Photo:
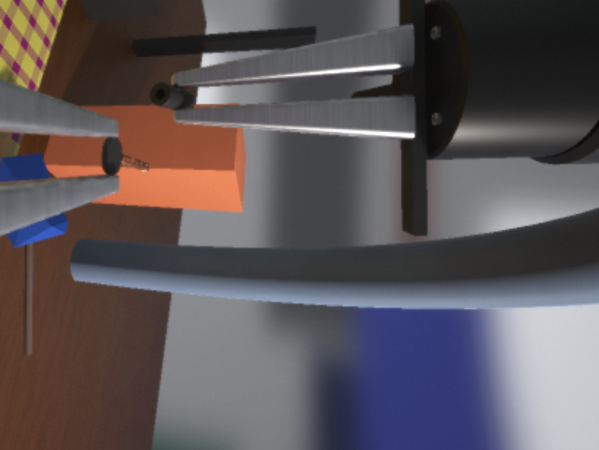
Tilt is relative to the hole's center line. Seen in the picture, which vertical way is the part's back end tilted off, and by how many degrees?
Up, 10.6°
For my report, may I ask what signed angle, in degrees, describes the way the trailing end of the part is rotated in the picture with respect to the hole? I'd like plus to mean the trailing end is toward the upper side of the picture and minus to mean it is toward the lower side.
+10.6°
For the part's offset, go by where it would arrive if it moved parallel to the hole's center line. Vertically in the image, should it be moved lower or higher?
Higher
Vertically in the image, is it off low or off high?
Low
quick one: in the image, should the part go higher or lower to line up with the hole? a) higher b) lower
a
